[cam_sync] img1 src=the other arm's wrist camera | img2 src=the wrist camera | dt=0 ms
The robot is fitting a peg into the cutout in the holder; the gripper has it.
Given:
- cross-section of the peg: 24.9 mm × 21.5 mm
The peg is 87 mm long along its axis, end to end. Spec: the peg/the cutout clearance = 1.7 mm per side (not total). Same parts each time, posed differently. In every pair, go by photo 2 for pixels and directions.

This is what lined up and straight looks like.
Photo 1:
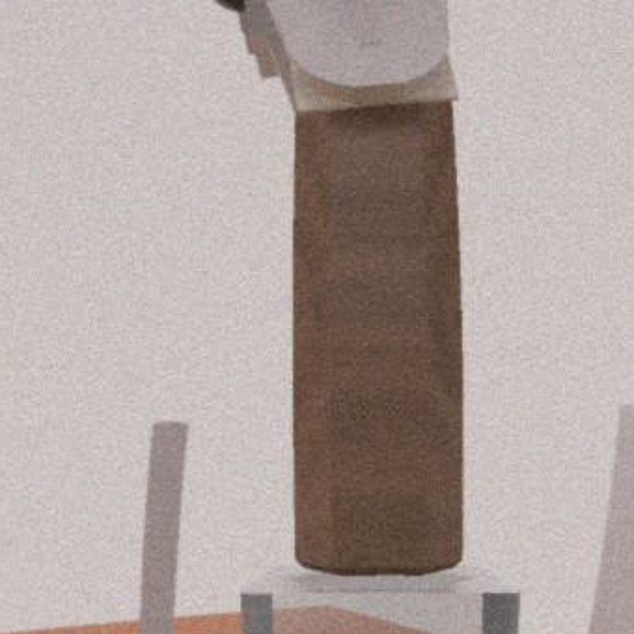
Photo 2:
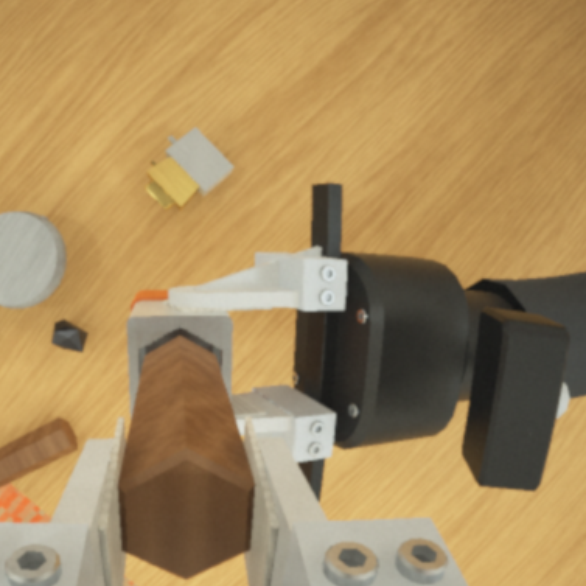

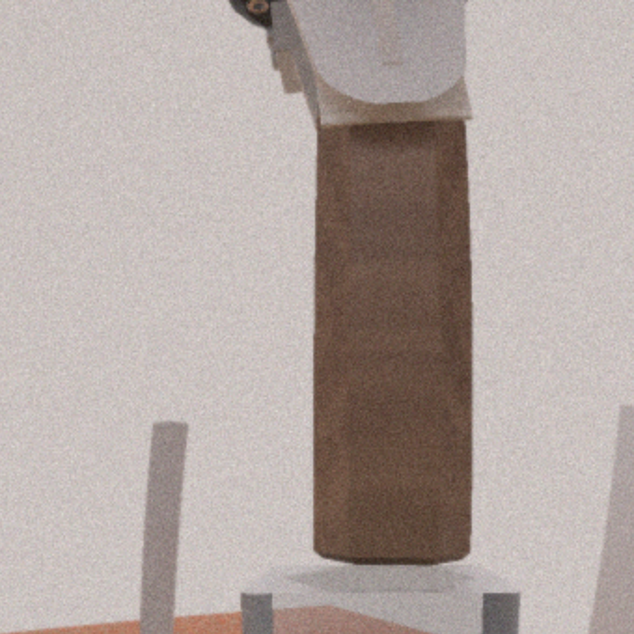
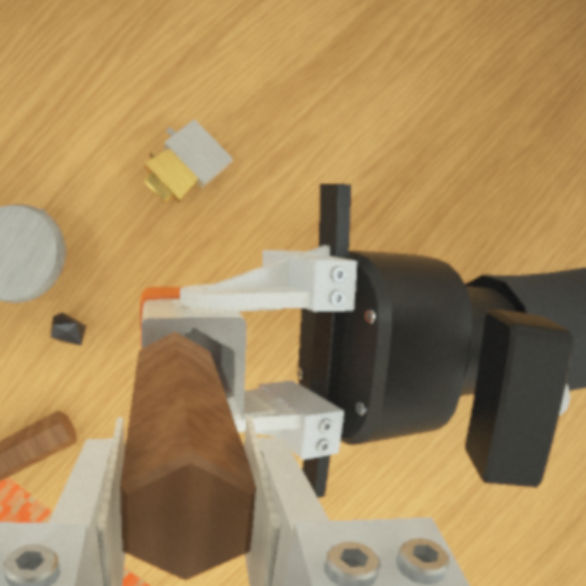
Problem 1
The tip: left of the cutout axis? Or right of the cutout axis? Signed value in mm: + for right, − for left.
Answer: -6.1
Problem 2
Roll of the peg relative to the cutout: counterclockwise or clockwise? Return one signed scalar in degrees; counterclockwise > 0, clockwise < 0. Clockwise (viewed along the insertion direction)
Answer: -2
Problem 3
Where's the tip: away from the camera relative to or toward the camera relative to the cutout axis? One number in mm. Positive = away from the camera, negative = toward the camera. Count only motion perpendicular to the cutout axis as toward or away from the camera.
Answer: -3.1
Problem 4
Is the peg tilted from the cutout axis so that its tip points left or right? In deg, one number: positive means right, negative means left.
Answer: 0
